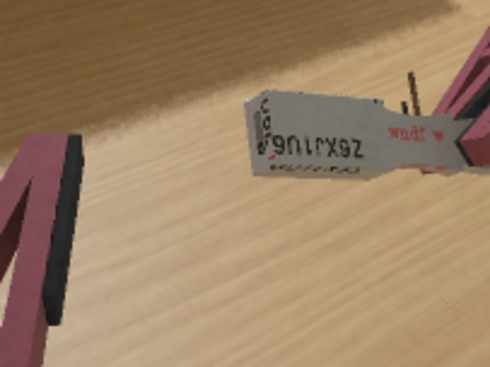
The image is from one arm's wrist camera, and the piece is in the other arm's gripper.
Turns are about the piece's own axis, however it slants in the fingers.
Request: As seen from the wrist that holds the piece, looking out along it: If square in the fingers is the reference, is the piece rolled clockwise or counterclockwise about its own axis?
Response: clockwise

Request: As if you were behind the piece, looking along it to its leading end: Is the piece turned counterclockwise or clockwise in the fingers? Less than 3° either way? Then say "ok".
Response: clockwise

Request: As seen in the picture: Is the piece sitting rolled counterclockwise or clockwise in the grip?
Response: counterclockwise
